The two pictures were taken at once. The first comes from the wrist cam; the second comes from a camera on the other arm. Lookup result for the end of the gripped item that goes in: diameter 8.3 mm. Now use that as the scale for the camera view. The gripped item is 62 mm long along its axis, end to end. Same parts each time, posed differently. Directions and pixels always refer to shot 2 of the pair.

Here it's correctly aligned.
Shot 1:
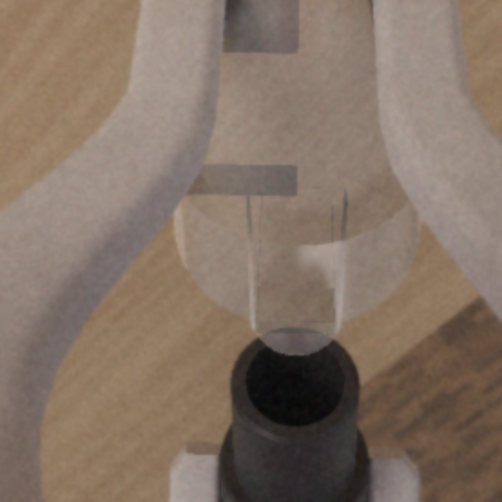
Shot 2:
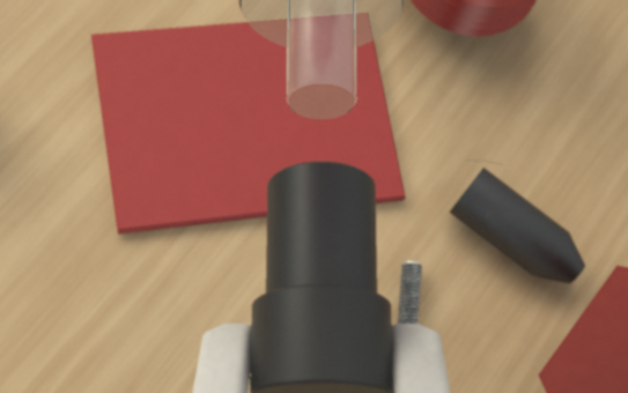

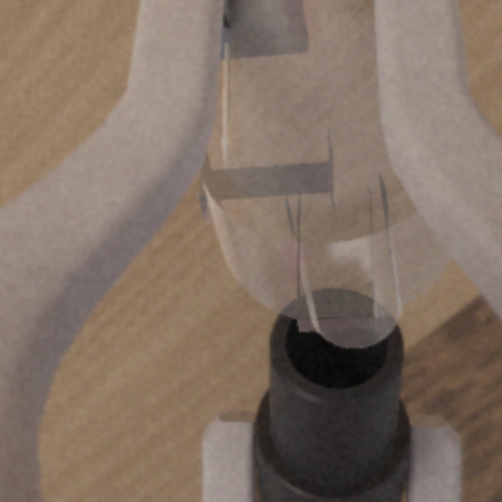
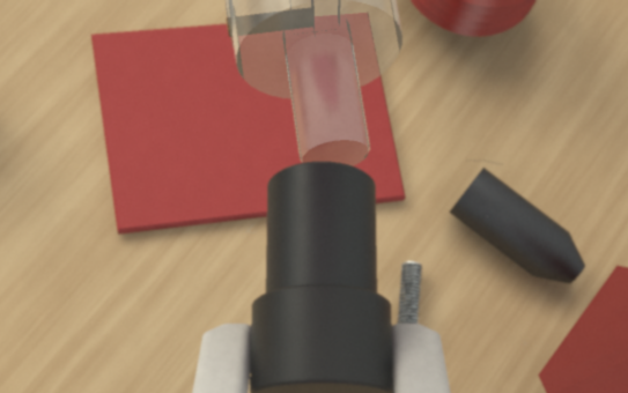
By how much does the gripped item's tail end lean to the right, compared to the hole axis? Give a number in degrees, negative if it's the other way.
-8

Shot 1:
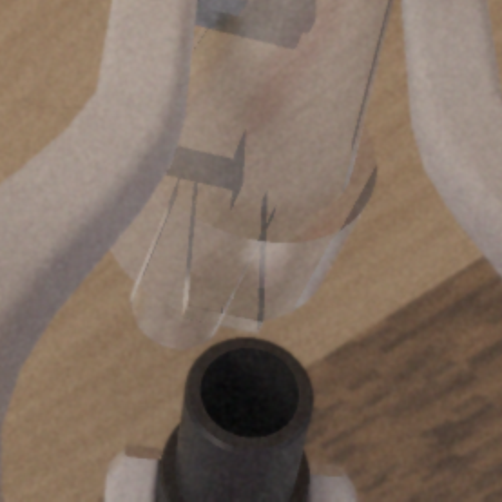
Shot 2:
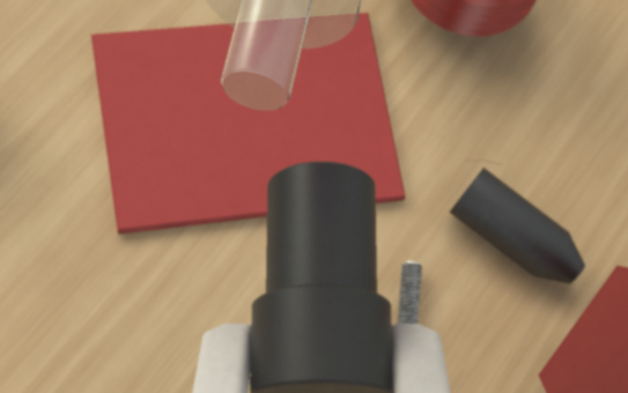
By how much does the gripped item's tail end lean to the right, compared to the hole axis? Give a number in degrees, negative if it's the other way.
11

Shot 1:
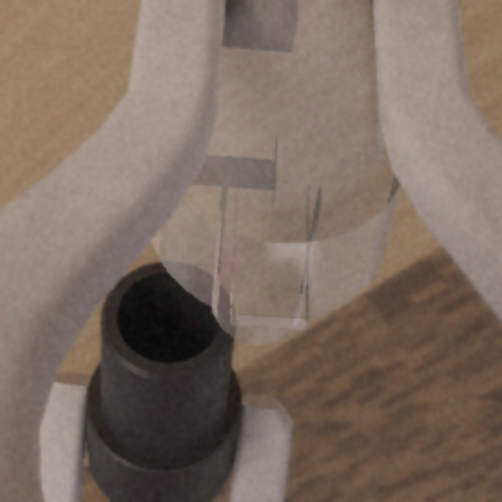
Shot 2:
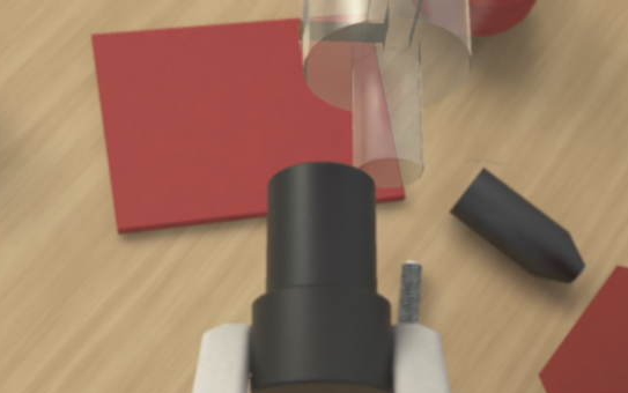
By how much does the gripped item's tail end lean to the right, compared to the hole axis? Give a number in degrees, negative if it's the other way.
0
